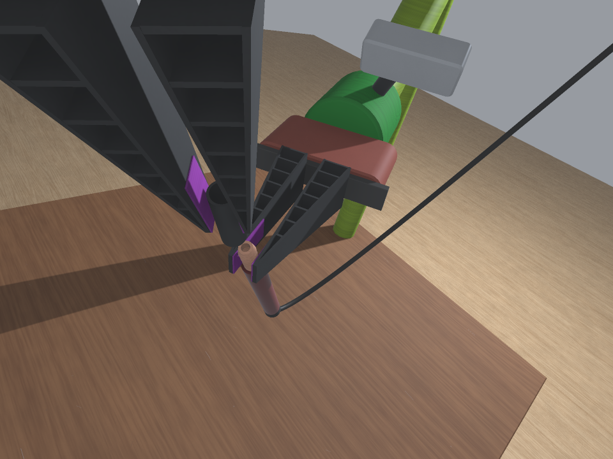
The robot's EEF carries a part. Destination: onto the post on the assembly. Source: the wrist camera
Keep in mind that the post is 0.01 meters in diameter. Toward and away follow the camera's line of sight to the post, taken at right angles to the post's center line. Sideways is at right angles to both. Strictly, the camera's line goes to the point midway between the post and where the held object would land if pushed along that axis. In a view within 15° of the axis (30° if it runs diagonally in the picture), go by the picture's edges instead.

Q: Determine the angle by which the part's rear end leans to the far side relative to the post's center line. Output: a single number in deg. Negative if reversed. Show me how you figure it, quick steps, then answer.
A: If it were straight, the part would be seen about 28° from end-on
It's seen about 26° from end-on
Its rear end leans 28 - 26 = 2° to the near side, so its leading end points to the far side
Answer: -2

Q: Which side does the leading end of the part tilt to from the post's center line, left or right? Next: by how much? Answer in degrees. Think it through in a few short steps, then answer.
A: Leading end at (234, 235)
30 mm back along its center line: (225, 205)
If it were straight, that would be at (219, 204)
The difference has a component of 5.5 px right
At about 2.42 px/mm, that's 5.5 / 2.42 = 2.3 mm
Its rear end leans asin(2.3 / 30) = 4° that way, so its leading end points left
Answer: left, 4°

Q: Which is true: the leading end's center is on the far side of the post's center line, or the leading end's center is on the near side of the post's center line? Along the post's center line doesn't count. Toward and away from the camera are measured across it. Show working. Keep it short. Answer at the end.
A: Leading end at (234, 235), post at (245, 247)
Gap along the axis ≈ 11.7 mm
Pushed straight on, it lands at (238, 245)
Its miss has a component of 4.8 px to the far side
Scale that way ≈ 1.72 px/mm
Offset = 4.8 / 1.72 = 2.8 mm
Answer: far side
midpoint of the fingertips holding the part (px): (230, 218)
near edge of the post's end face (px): (248, 253)
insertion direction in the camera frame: [0.03, 0.45, 0.89]
